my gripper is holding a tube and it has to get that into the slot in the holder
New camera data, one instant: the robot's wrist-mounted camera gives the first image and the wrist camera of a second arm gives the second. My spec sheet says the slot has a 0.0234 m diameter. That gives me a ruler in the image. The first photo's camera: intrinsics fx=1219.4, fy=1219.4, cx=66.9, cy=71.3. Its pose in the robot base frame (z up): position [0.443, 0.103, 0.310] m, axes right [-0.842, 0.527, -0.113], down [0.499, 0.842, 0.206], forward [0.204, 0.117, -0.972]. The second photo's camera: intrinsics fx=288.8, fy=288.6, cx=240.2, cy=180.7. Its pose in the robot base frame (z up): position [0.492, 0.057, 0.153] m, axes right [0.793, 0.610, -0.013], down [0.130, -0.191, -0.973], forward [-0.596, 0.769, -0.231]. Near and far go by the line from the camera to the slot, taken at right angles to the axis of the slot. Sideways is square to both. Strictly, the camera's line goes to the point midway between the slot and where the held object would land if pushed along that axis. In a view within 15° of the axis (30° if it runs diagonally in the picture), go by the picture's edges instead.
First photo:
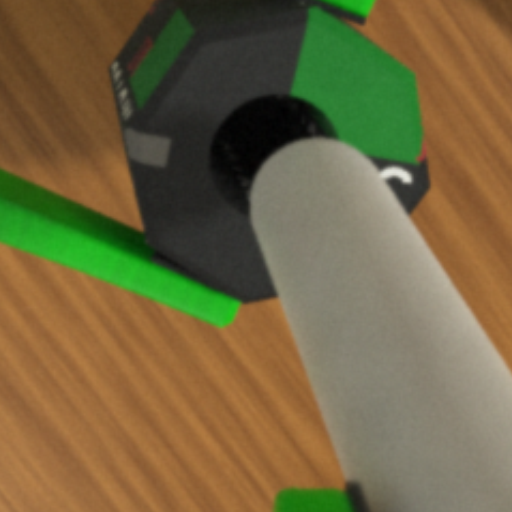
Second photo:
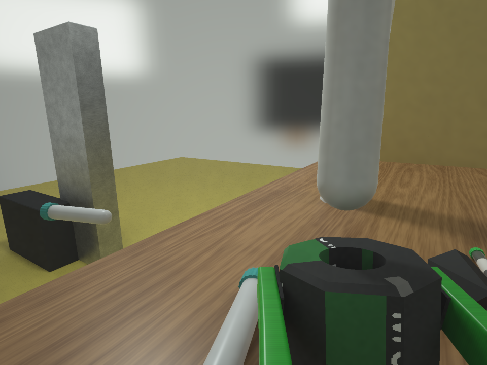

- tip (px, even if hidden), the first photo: (305, 179)
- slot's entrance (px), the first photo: (275, 158)
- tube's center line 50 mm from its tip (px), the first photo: (385, 340)
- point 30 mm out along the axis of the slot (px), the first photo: (312, 216)
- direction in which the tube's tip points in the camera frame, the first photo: [-0.01, -0.31, 0.95]
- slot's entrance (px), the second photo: (351, 257)
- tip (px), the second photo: (344, 209)
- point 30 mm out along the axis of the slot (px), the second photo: (350, 177)
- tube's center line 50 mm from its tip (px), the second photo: (354, 71)
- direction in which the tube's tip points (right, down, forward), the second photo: [-0.04, 1.00, 0.08]
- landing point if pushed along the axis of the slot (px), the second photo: (344, 256)
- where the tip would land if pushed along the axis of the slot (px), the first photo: (283, 147)
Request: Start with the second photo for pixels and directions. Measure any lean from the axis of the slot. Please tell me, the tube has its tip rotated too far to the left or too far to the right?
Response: Too far to the left.
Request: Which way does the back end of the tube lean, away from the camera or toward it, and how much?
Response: Away from the camera, 3 degrees.
